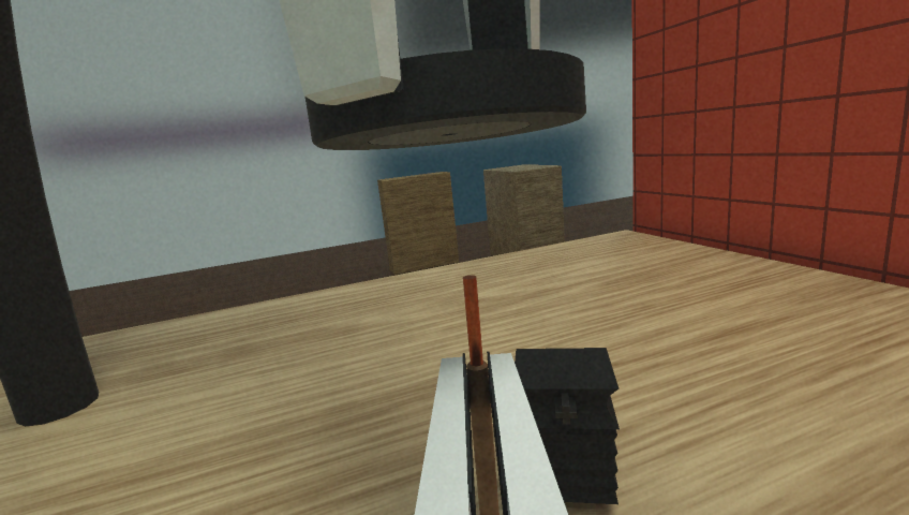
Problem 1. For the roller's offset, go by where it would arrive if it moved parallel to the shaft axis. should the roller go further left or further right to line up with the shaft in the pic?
further right
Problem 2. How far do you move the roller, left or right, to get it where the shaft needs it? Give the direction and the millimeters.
1.7 mm right
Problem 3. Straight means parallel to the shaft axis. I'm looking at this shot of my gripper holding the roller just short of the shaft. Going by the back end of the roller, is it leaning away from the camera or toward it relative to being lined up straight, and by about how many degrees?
Away from the camera, 4°
